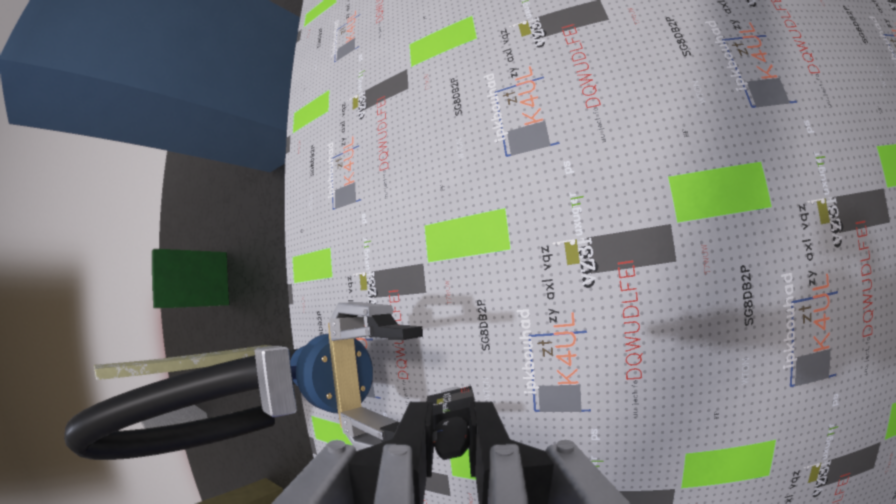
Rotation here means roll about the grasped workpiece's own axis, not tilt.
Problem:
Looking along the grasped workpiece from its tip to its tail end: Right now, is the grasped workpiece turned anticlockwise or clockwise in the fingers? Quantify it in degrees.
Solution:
15 degrees clockwise
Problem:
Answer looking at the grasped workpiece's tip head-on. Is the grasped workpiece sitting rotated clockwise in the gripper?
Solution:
Yes
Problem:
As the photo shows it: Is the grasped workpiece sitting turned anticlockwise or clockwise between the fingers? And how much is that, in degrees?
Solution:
15 degrees anticlockwise
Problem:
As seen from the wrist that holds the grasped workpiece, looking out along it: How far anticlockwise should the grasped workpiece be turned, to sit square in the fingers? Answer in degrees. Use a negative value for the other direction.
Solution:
-15
